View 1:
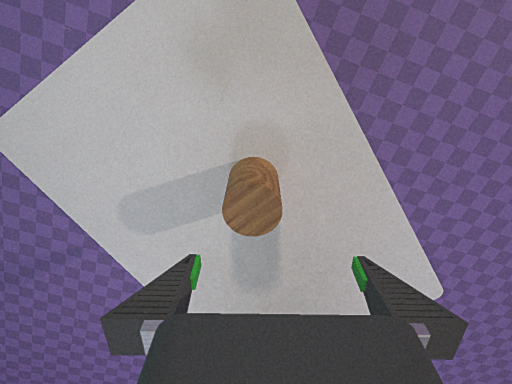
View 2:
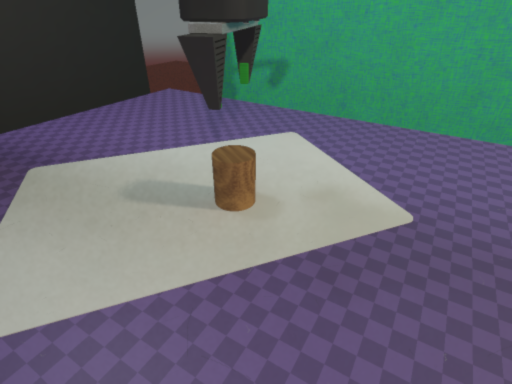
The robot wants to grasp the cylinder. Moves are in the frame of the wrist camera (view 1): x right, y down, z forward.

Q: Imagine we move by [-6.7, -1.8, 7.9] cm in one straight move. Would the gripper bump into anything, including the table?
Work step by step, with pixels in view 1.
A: Path of the gripper's tip: [276, 260] to [183, 215]
Height above the table: 11.3 cm to 3.5 cm
After 8.1 cm, a finger hits the cylinder at [255, 219].
Answer: Yes

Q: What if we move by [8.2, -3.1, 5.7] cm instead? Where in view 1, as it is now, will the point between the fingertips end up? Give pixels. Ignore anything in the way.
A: [387, 199]

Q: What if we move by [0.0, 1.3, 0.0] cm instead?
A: [276, 285]

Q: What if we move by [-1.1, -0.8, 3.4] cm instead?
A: [254, 236]

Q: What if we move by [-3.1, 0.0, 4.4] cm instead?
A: [225, 246]

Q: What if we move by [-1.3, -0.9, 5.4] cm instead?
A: [253, 230]

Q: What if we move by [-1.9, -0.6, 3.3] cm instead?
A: [243, 239]

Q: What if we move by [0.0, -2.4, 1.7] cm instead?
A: [274, 213]

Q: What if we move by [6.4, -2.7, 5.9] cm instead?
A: [360, 205]
